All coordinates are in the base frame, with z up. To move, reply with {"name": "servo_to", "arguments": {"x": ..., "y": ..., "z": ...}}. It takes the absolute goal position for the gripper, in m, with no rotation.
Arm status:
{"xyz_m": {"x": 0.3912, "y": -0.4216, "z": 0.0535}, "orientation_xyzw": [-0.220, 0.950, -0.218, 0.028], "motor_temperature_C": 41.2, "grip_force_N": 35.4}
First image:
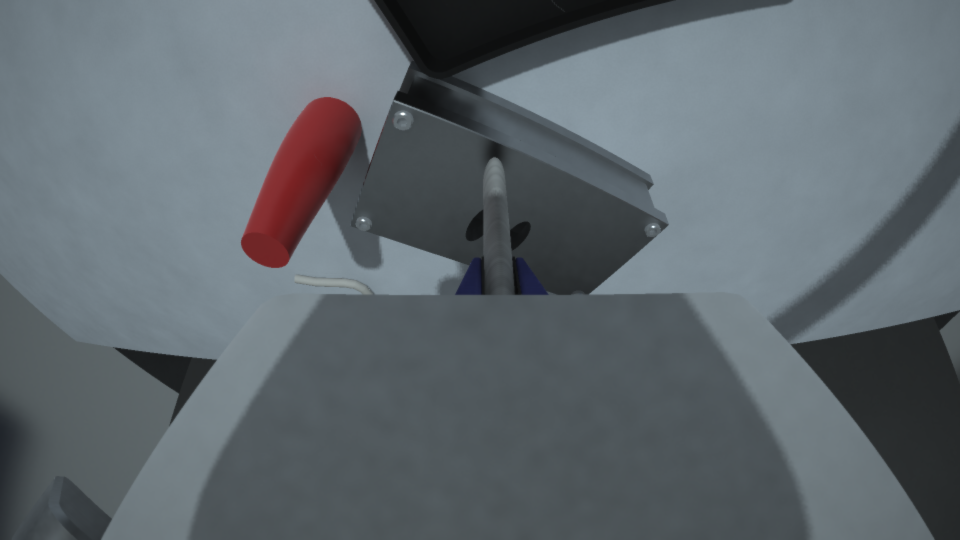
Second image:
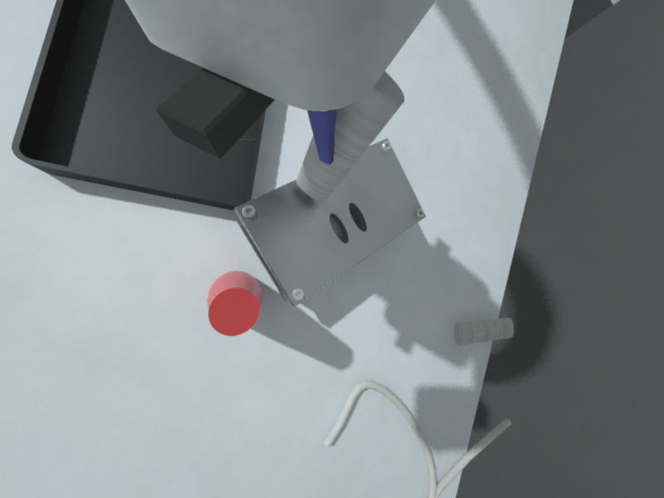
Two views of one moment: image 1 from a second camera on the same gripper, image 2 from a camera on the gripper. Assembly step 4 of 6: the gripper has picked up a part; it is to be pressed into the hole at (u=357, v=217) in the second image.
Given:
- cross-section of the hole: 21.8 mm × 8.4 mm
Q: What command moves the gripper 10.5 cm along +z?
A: {"name": "servo_to", "arguments": {"x": 0.3912, "y": -0.4216, "z": 0.1585}}
